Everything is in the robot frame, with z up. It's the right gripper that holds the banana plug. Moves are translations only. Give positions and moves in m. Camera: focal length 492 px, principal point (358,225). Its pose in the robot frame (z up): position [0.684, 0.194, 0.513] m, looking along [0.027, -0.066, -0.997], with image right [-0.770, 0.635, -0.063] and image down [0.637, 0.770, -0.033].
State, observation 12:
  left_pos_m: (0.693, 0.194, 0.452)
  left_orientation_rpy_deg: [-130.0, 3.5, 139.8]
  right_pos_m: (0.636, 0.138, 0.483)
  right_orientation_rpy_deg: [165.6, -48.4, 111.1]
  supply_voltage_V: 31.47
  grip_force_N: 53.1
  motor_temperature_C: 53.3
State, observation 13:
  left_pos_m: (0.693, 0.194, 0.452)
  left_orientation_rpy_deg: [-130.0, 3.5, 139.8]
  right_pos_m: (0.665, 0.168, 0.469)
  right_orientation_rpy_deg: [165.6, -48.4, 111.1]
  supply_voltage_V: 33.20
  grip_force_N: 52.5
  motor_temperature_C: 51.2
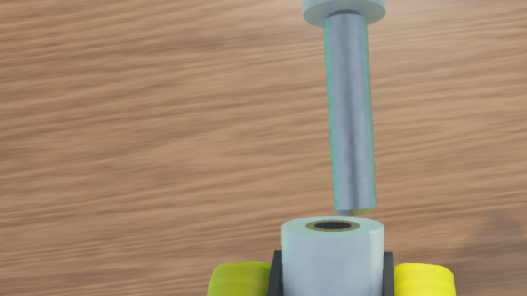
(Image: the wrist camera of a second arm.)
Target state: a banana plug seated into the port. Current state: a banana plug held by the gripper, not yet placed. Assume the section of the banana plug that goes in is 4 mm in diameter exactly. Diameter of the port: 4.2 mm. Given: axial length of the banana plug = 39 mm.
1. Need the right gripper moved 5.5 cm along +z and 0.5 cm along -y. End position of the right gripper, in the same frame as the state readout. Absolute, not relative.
(0.665, 0.163, 0.524)
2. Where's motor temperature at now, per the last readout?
51.2 C
